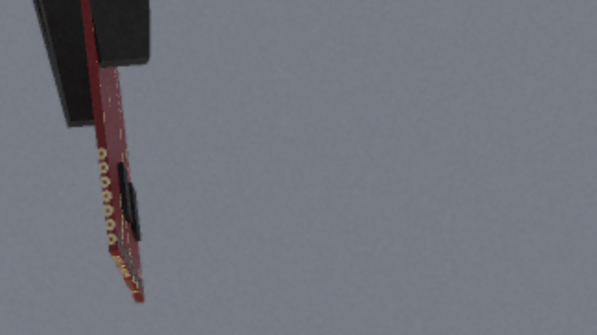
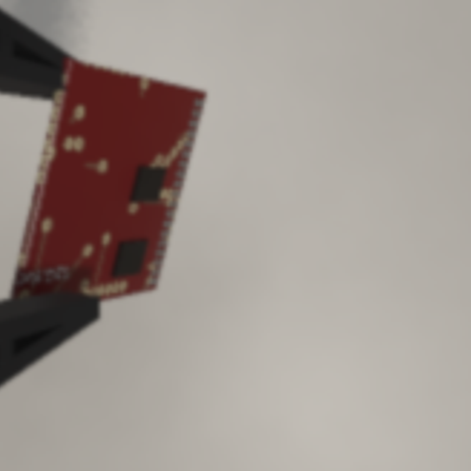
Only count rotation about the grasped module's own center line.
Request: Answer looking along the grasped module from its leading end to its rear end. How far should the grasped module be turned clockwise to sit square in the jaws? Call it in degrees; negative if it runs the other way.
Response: 16
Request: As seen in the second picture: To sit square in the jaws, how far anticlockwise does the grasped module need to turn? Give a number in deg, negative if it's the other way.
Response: 16
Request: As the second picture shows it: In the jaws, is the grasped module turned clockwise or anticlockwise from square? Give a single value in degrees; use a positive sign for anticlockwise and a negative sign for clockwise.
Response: -16
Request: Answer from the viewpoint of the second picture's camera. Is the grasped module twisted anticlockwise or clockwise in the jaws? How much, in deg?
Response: clockwise, 16°
